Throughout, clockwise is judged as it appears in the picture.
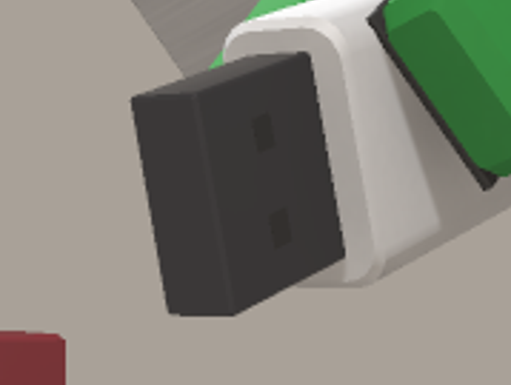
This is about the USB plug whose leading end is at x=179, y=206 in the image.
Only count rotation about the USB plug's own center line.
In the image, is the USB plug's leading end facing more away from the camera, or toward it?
toward
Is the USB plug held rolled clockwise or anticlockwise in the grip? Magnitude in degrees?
clockwise, 20 deg
